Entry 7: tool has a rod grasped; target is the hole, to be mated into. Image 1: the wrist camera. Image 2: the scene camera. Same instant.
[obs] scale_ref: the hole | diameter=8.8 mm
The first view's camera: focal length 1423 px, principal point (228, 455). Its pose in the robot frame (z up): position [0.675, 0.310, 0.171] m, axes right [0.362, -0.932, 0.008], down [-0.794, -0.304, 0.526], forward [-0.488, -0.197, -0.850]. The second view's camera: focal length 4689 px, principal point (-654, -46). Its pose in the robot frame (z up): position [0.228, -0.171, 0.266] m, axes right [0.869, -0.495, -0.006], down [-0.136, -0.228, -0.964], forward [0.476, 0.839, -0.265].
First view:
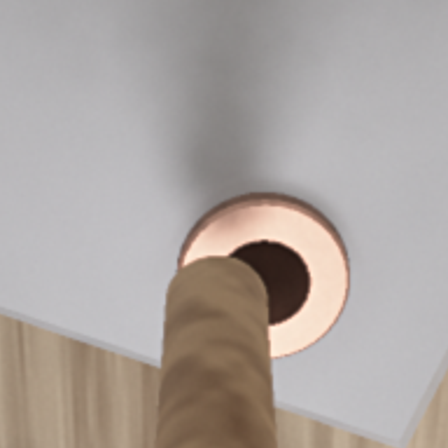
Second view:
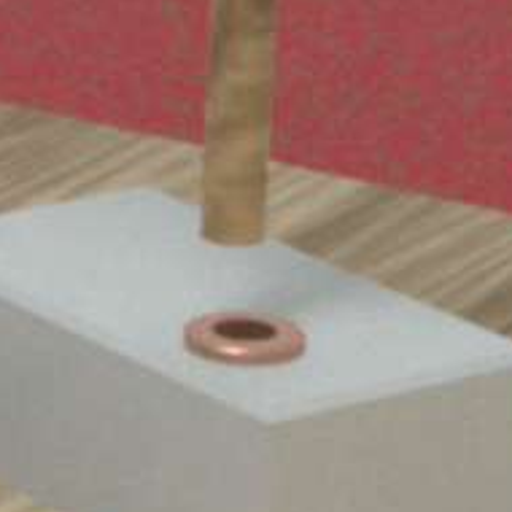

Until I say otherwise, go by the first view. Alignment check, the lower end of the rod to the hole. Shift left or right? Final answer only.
Right

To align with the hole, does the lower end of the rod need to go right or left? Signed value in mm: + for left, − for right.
-4.2

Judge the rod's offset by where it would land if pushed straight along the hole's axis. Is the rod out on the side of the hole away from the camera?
No

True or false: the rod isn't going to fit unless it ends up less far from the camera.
False
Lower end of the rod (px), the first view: (216, 302)
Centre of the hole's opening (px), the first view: (263, 284)
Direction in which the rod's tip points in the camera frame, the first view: [-0.01, -0.53, 0.85]
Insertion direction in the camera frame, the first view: [-0.01, -0.53, 0.85]
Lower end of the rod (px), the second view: (232, 236)
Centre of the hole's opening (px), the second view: (244, 330)
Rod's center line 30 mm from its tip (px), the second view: (242, 22)
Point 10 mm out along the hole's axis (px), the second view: (248, 259)
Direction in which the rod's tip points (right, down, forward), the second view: [0.01, 0.96, 0.26]
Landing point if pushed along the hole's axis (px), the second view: (228, 316)
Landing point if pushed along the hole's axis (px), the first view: (216, 248)
